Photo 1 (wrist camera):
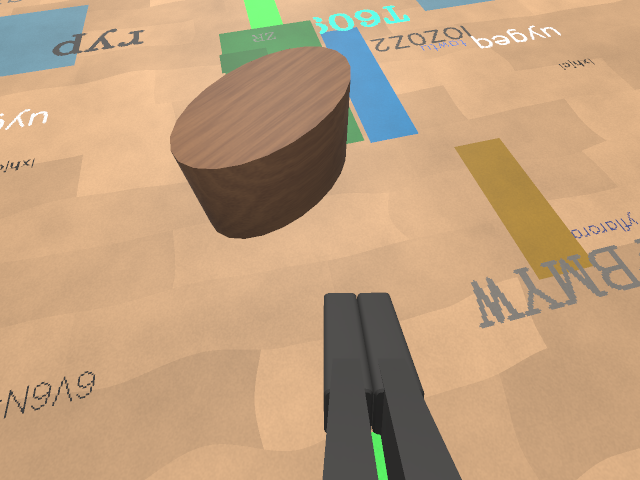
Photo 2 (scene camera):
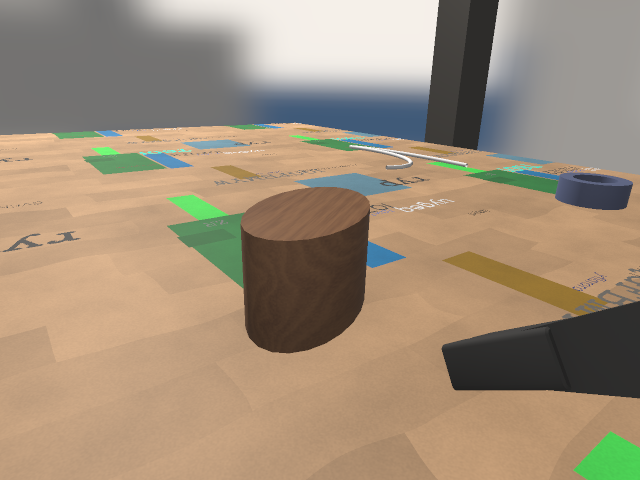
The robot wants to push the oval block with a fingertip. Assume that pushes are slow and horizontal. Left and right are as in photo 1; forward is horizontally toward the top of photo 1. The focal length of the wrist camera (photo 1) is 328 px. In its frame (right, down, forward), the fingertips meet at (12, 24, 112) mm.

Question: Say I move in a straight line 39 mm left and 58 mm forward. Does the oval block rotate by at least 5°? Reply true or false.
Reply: true
